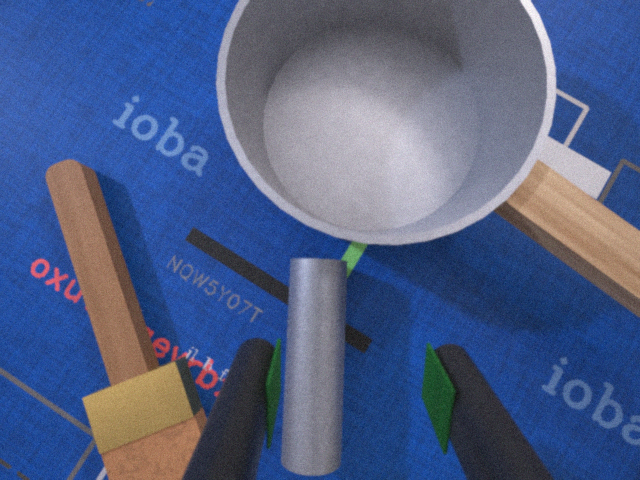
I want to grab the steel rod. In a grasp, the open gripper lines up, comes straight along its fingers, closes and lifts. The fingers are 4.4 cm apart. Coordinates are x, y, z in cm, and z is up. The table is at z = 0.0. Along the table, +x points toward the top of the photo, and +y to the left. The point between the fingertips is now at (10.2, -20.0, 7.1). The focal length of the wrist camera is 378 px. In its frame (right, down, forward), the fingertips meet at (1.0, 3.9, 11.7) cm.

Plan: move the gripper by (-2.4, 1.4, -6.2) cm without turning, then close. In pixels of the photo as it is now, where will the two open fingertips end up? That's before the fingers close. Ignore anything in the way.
(264, 388) and (359, 391)

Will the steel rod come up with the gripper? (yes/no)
yes

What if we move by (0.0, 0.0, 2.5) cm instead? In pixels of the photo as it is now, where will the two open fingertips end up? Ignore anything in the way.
(269, 388) and (451, 394)

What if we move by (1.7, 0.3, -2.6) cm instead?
(282, 303) and (397, 306)
